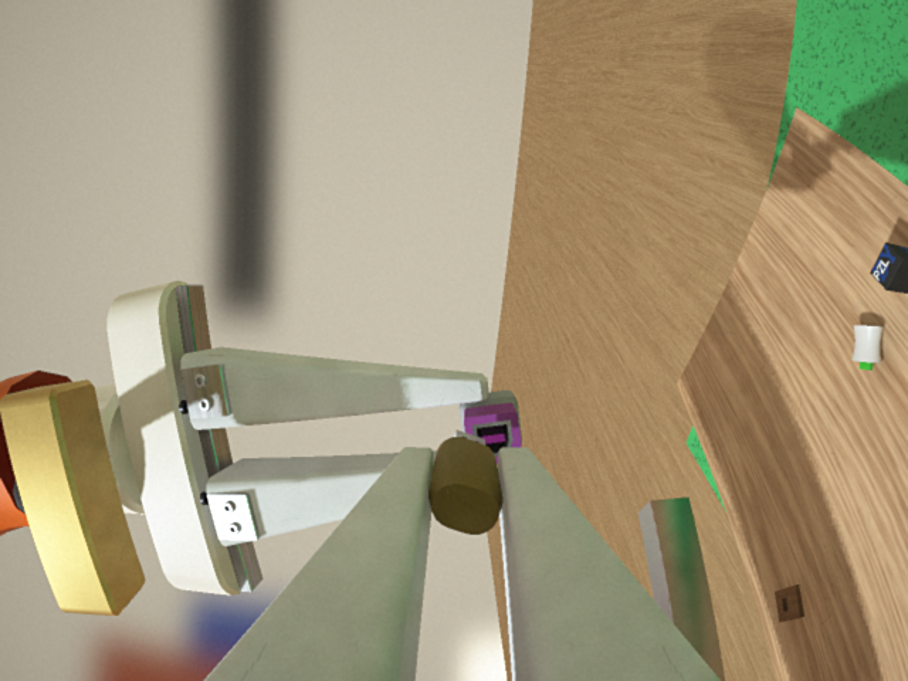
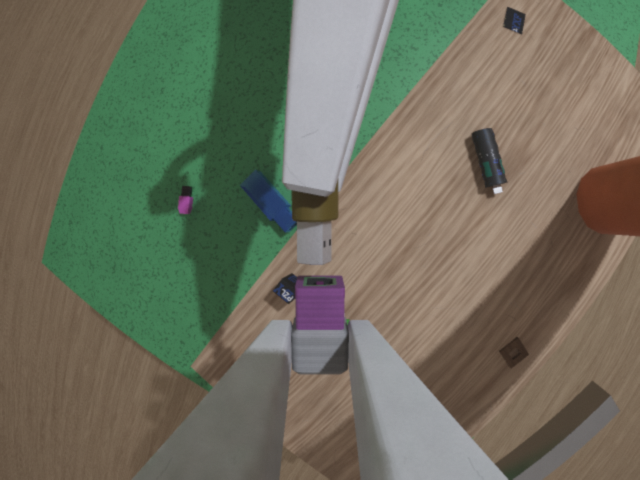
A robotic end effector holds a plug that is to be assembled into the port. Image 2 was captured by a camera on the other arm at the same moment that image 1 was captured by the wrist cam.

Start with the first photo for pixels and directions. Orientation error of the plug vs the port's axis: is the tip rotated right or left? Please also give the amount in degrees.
0°
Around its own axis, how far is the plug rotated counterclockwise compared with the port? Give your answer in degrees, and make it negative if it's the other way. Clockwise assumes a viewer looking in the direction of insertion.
-27
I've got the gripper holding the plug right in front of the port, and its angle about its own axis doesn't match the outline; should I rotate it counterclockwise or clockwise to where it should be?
Rotate it 27° counterclockwise.
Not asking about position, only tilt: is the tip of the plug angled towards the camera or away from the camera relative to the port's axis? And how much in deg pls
0°
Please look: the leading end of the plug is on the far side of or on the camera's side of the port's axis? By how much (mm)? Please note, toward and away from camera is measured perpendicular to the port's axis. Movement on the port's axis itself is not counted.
camera's side, 1 mm
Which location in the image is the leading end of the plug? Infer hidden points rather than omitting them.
(465, 446)
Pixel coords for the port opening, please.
(493, 439)
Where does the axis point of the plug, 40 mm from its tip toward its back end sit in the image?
(465, 504)
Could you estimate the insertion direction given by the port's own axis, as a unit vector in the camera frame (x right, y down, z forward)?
[0.02, -0.08, 1.00]
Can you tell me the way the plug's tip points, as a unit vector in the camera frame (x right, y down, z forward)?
[0.02, -0.08, 1.00]
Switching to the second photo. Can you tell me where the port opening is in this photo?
(319, 281)
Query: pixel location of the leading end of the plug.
(315, 262)
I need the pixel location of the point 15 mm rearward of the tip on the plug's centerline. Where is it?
(315, 209)
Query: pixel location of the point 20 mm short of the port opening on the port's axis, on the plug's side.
(319, 216)
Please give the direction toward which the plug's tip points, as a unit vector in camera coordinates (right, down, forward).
[0.00, 0.99, 0.15]
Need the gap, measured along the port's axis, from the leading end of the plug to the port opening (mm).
8 mm
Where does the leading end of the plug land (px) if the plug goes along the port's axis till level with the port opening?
(315, 288)
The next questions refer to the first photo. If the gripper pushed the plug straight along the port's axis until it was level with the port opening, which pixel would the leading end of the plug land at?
(465, 439)
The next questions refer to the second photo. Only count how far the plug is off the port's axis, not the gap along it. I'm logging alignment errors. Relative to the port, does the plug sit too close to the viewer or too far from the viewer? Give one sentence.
It sits too close to the viewer.
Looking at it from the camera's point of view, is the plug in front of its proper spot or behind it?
front
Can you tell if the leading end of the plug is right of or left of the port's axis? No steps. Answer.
left
